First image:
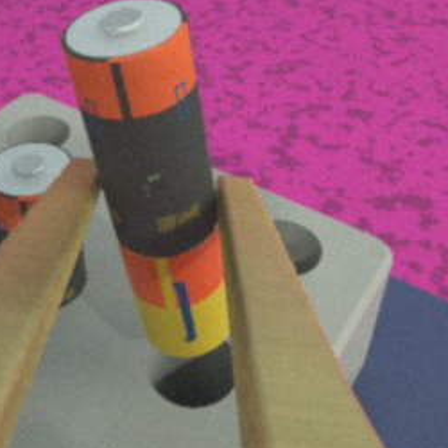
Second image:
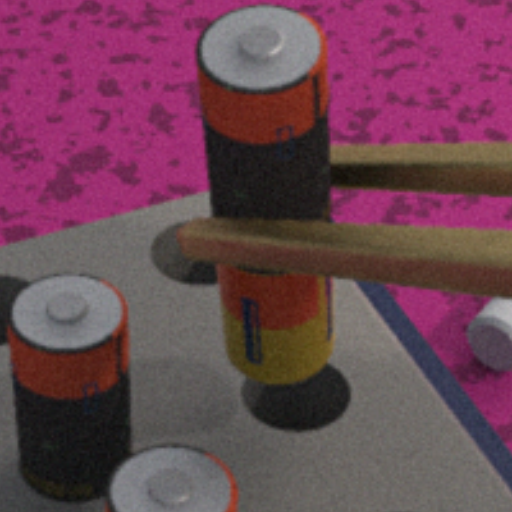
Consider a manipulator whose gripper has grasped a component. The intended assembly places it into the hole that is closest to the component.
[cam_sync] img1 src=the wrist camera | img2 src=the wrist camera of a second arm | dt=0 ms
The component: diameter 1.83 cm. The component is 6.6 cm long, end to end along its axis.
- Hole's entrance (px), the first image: (192, 365)
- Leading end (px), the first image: (188, 317)
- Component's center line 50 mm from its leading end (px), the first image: (142, 111)
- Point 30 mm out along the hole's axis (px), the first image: (196, 262)
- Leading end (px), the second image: (279, 342)
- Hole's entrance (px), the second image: (295, 392)
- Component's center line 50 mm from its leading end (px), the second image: (265, 124)
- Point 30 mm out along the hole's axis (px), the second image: (304, 257)
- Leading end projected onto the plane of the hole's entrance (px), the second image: (277, 389)
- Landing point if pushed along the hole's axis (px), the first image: (187, 352)

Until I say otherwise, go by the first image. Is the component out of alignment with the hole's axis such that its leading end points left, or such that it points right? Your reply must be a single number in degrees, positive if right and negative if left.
9

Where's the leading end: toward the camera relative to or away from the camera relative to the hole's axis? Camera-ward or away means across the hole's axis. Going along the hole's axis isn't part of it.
Away

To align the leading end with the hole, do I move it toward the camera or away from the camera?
Toward

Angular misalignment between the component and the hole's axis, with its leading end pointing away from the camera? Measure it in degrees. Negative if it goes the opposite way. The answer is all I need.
1

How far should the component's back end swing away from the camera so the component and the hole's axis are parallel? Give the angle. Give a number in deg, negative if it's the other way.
1

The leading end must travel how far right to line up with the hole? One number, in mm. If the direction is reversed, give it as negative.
1.2

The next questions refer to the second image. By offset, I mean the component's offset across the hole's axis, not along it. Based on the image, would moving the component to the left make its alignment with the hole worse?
Yes

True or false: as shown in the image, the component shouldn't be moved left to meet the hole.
True
